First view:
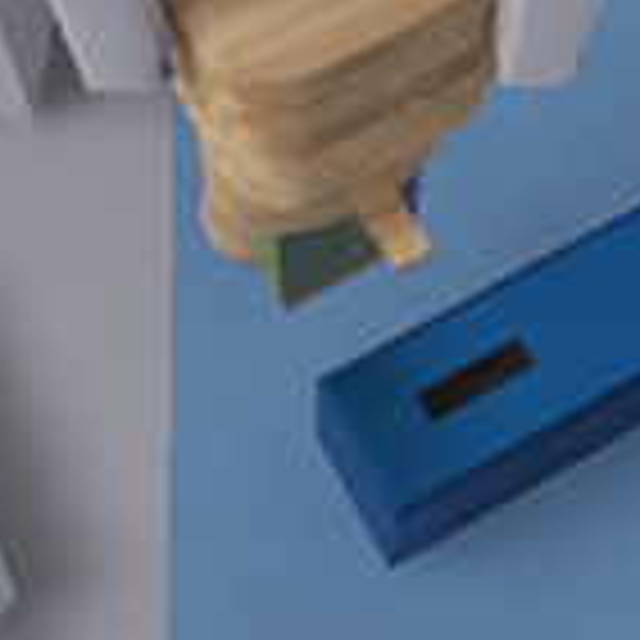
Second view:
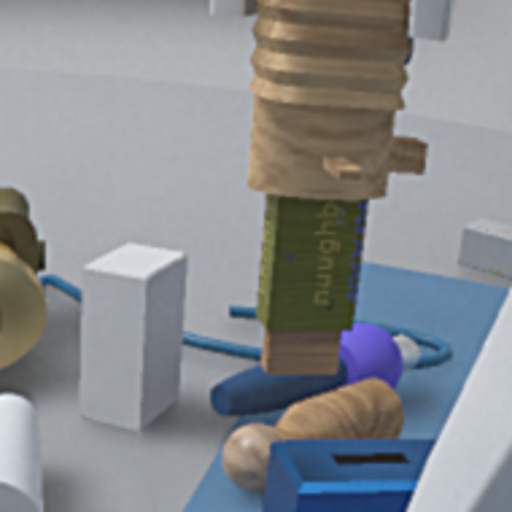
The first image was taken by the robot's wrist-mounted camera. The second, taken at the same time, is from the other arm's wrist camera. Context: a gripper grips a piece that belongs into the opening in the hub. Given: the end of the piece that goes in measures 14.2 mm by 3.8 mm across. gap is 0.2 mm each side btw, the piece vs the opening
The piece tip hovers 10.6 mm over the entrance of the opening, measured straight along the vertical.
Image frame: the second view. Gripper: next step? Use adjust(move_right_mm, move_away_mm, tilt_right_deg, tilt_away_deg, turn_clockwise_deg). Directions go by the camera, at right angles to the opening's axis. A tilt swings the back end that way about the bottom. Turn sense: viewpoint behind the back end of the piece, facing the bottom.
adjust(15.6, -11.9, 0, 0, 0)
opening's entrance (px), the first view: (476, 379)
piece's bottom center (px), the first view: (332, 272)
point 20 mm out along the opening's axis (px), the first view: (488, 327)
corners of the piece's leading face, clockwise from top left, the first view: (273, 285), (374, 233), (389, 258), (288, 311)
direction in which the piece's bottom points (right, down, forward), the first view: [0.01, 0.50, 0.87]
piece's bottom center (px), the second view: (298, 370)
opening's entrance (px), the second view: (370, 458)
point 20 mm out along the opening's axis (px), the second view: (385, 358)
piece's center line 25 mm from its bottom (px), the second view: (312, 245)
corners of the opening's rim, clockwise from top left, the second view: (330, 453), (402, 453), (410, 463), (336, 464)
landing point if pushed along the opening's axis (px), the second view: (293, 420)
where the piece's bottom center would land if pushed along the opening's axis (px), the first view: (332, 301)
